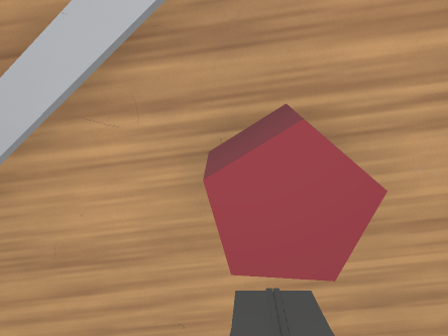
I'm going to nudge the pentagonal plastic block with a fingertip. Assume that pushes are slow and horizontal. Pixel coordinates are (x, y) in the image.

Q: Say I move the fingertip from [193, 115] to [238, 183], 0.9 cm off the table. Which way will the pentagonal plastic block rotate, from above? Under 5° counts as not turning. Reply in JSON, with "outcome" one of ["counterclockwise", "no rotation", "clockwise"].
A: {"outcome": "counterclockwise"}
